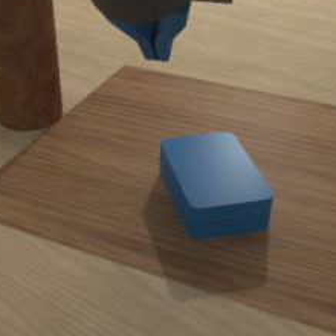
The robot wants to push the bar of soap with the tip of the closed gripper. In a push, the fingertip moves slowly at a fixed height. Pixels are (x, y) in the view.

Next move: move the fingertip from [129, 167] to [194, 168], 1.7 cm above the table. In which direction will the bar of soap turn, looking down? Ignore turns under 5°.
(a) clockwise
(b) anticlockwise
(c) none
a
